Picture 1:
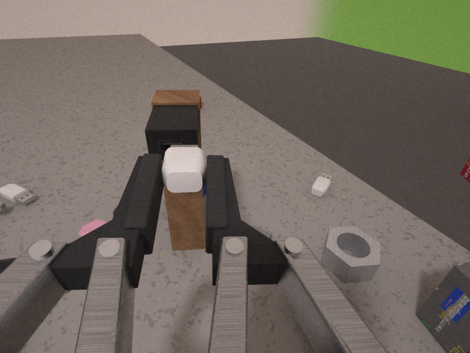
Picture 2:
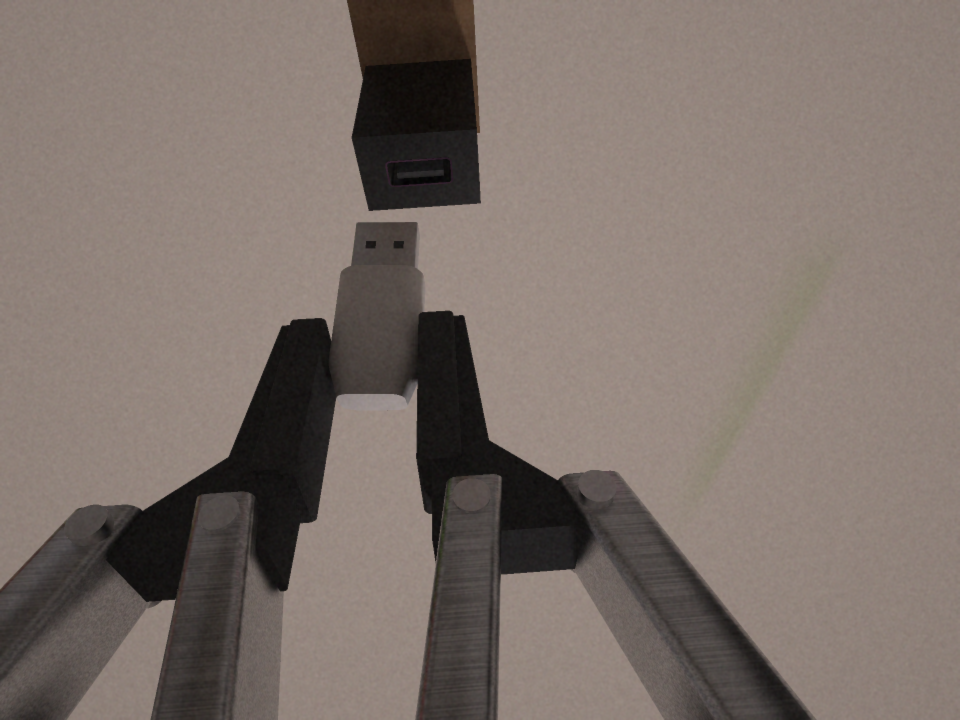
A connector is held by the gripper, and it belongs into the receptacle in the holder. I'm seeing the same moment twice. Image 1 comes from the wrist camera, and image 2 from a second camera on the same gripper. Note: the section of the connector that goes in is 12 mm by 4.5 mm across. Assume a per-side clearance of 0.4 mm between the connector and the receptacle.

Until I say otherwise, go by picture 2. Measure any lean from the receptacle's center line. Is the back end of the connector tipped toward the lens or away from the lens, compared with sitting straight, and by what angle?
Away from the lens, 13°

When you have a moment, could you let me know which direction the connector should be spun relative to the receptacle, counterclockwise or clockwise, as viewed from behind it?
Counterclockwise

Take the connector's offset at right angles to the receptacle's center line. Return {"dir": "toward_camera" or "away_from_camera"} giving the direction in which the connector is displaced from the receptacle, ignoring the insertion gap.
{"dir": "away_from_camera"}

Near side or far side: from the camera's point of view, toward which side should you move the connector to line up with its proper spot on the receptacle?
Near side

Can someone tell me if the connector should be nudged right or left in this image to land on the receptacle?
It should be nudged right.

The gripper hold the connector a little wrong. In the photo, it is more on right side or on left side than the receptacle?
Left side
